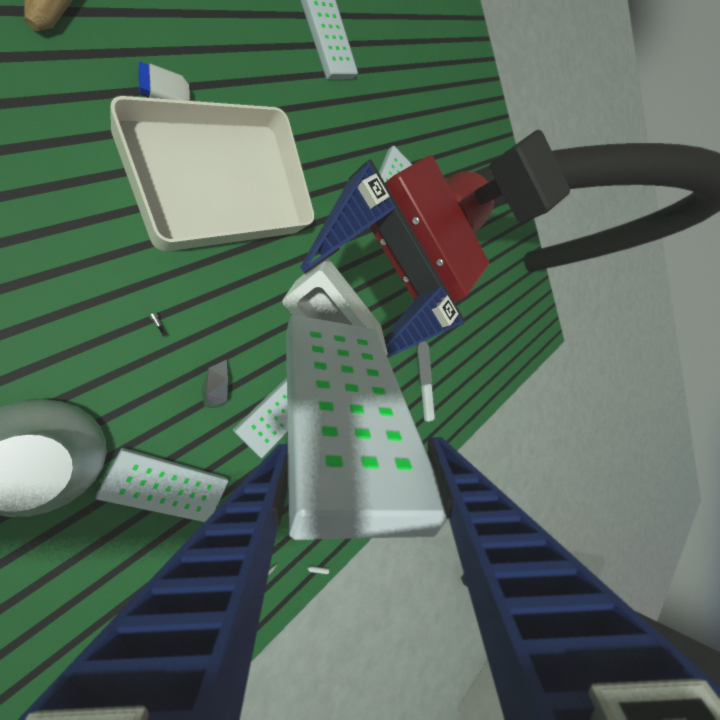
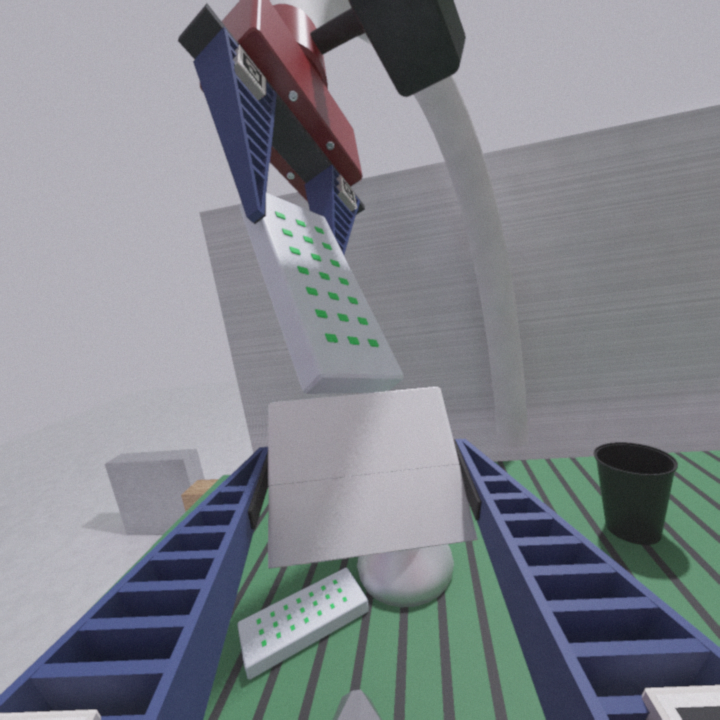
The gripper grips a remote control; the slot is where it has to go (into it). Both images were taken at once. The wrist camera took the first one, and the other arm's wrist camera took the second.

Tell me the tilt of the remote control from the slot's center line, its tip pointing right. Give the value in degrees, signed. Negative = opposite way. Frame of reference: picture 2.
14.7
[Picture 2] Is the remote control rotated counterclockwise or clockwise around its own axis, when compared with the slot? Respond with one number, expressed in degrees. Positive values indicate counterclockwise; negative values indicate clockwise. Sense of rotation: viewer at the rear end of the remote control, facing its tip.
36.8
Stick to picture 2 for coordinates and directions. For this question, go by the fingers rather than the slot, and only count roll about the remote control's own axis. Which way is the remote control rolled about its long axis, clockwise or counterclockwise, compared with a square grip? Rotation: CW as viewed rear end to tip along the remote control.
Clockwise
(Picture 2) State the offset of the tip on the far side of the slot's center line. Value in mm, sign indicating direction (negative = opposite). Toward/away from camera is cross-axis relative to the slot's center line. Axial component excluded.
1
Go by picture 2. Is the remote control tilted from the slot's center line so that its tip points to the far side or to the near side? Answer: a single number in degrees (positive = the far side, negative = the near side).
1.2
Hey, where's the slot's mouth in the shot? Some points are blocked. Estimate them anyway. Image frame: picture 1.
[336, 329]
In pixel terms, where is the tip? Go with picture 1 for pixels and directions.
[332, 332]
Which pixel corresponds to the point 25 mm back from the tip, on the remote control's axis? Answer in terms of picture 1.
[338, 360]
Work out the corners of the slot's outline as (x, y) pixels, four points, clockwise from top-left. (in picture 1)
[294, 303], [319, 283], [375, 353], [352, 369]
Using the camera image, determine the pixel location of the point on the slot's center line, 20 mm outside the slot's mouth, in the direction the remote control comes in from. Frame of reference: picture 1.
[335, 342]
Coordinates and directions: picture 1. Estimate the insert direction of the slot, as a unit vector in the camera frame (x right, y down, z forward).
[-0.02, -0.41, 0.91]
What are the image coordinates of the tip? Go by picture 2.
[358, 385]
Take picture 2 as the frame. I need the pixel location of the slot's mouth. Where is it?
[355, 408]
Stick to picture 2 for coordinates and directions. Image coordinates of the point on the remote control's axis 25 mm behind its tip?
[337, 335]
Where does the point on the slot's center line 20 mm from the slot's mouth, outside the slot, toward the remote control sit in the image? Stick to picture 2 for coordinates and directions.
[349, 361]
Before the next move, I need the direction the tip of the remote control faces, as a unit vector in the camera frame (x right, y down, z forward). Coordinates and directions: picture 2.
[0.37, 0.82, -0.44]
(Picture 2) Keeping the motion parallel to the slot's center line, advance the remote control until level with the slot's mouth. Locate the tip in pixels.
[361, 408]
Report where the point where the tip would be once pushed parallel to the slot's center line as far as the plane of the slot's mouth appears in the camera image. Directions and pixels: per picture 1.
[332, 326]
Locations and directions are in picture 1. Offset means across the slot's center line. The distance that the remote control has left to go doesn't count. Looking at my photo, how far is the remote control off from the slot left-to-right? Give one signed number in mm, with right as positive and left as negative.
-2 mm
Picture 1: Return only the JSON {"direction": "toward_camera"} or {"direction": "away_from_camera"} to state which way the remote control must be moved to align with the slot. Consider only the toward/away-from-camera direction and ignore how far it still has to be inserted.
{"direction": "away_from_camera"}
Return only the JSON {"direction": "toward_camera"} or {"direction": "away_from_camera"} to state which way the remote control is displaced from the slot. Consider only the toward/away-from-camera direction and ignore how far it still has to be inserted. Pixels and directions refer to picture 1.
{"direction": "toward_camera"}
